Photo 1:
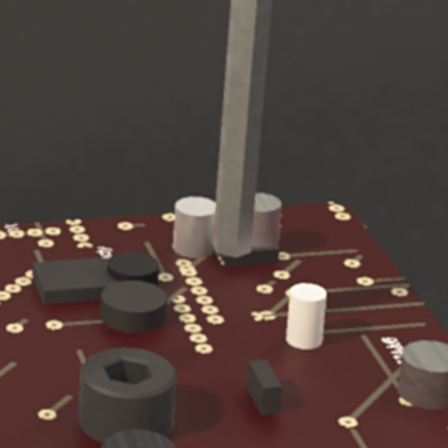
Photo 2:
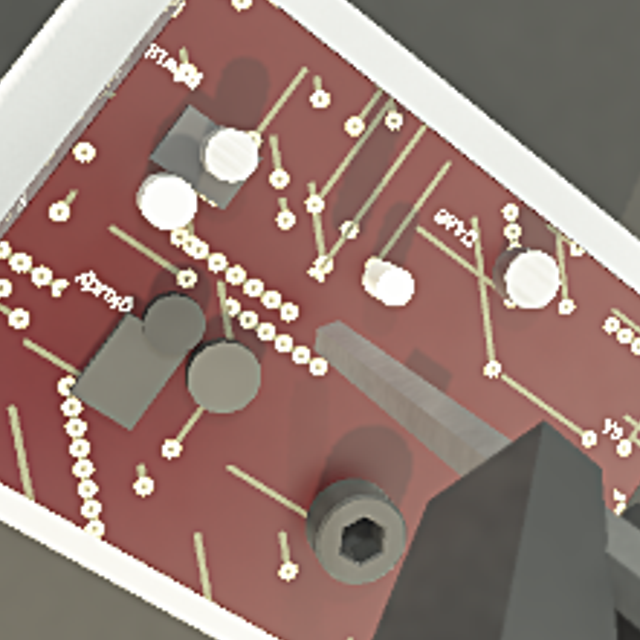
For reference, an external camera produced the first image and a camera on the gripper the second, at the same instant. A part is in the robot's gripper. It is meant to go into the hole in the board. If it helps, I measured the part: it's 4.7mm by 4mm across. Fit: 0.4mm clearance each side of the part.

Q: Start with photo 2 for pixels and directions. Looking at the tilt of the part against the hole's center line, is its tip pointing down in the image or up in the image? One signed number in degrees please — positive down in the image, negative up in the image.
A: +1

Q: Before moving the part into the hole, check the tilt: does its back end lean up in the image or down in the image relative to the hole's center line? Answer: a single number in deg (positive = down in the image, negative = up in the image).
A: -1

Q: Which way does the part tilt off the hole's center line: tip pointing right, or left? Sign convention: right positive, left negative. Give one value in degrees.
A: 0

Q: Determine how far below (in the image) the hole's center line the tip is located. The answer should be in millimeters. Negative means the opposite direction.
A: -24

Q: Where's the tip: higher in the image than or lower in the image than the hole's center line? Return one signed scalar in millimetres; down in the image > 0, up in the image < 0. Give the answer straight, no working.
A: -24

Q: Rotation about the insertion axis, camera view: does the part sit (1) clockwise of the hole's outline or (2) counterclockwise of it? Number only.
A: 1

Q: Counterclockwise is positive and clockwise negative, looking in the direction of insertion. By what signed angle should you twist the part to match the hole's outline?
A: +4°

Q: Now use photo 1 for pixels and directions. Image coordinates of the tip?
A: (231, 250)

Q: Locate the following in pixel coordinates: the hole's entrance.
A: (128, 370)

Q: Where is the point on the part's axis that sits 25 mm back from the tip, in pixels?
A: (247, 53)

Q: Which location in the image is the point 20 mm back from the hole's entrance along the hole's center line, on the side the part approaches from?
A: (135, 207)

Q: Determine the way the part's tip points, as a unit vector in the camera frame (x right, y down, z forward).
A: [0.00, 0.92, 0.40]

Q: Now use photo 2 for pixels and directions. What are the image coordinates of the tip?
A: (334, 341)

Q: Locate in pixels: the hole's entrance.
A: (363, 540)

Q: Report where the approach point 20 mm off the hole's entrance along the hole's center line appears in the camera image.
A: (411, 607)

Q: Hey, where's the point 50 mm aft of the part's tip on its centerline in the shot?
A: (493, 465)

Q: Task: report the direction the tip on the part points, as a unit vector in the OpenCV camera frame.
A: [-0.39, -0.11, 0.91]

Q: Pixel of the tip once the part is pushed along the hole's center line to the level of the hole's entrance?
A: (325, 333)

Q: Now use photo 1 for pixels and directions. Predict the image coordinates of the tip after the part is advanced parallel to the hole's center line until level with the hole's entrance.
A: (229, 282)

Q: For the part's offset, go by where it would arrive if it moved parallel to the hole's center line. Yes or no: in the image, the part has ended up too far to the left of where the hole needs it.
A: No

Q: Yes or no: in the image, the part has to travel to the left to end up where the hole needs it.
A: Yes
